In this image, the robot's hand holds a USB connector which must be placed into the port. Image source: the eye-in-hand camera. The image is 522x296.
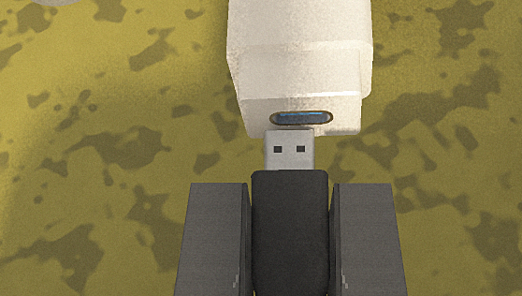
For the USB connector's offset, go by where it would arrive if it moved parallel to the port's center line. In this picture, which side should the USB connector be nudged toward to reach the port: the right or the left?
It should be nudged toward the right.
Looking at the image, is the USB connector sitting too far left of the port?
Yes
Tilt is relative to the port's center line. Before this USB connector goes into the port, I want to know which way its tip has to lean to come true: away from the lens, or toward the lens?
Away from the lens
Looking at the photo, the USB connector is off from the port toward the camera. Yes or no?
No
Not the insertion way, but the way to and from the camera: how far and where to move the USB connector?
3 mm closer to the camera
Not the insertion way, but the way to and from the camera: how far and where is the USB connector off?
3 mm too far from the camera
